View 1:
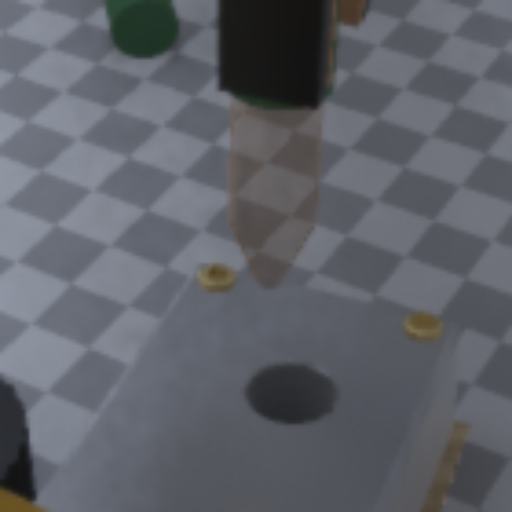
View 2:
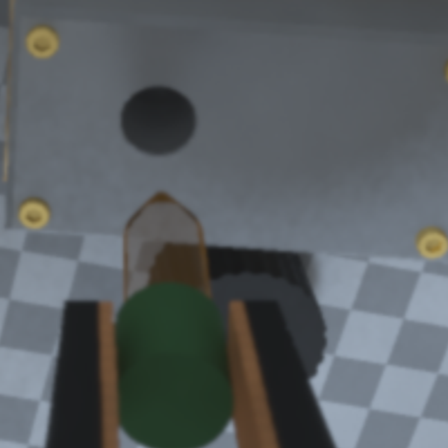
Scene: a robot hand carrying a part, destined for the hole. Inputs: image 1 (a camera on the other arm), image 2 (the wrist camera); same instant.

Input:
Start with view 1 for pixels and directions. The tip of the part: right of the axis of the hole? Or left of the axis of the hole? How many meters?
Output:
left, 0.0040 m
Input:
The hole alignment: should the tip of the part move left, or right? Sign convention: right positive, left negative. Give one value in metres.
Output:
0.0040
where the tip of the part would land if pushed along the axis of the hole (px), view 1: (264,386)
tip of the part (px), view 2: (161,199)
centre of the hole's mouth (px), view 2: (158,121)
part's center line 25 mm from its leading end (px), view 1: (276,130)
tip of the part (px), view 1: (268,282)
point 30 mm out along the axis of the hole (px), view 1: (300,221)
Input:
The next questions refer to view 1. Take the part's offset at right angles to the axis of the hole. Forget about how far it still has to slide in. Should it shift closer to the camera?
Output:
Yes
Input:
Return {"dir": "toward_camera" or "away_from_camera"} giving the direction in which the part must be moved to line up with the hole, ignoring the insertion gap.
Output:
{"dir": "toward_camera"}
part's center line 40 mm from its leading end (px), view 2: (171,368)
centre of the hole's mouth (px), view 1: (291,391)
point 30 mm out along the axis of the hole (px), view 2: (162,215)
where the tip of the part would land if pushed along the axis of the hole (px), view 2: (158,142)
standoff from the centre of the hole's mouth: 0.0189 m
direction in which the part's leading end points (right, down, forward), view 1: [-0.06, 0.85, 0.53]
